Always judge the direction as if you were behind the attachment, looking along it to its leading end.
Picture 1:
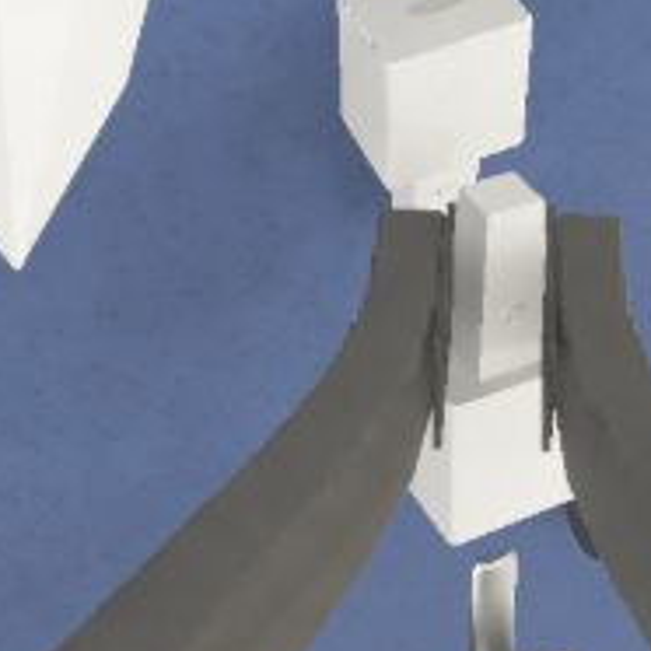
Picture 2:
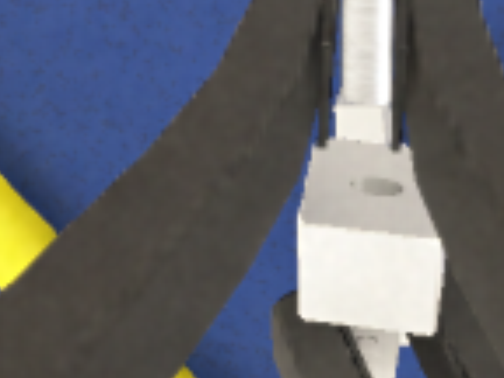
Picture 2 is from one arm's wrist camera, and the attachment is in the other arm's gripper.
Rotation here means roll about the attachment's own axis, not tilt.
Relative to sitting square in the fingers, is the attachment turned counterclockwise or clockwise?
Counterclockwise
